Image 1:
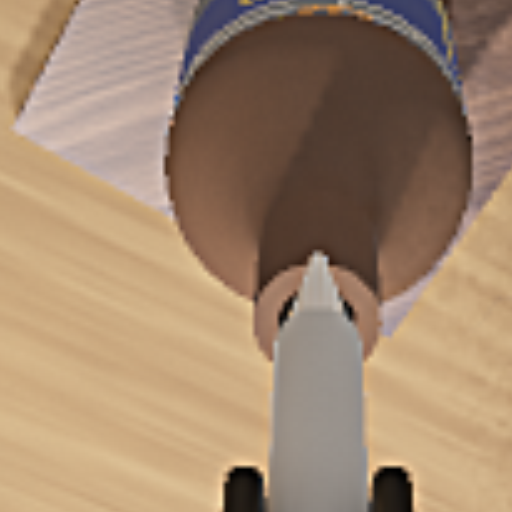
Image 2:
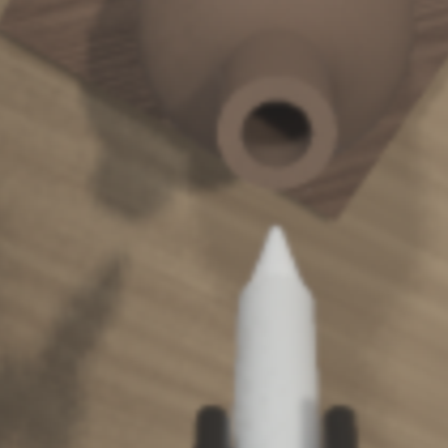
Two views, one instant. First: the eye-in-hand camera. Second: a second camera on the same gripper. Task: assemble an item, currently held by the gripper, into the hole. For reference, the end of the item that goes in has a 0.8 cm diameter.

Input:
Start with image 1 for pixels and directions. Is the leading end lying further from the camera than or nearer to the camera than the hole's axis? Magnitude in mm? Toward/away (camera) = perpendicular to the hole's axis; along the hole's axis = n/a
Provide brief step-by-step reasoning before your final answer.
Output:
Image 1: leading end at (318, 259), hole at (317, 322)
Image 2: leading end at (276, 232), hole at (276, 134)
Let g be the gap along the axis, d the offset away from image 1's camera, and s the offset to the right in image 1
s ≈ 0.0 mm
In image 1 it looks -7.3 mm out along the axis: 0.48 g + 0.88 d = -7.3
In image 2 it looks 13.1 mm out along the axis: 0.35 g - 0.94 d - 0.03 s = 13.1
Solving: g = 6.1 mm, d = -11.6 mm
Answer: 11.6 mm nearer
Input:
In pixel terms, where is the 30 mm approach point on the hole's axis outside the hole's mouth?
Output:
(315, 455)
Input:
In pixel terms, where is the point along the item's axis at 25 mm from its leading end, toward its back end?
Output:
(318, 363)
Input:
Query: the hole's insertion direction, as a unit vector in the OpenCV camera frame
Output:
[0.01, -0.56, 0.83]
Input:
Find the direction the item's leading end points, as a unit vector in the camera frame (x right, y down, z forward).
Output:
[0.00, -0.54, 0.84]
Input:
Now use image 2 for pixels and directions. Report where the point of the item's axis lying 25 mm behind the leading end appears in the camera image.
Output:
(276, 322)
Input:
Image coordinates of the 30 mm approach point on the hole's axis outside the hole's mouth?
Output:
(278, 225)
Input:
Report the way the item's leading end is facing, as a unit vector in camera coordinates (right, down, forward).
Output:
[0.00, -0.54, 0.84]
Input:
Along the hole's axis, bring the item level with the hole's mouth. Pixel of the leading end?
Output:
(275, 214)
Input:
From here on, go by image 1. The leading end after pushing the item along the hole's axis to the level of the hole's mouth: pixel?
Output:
(318, 236)
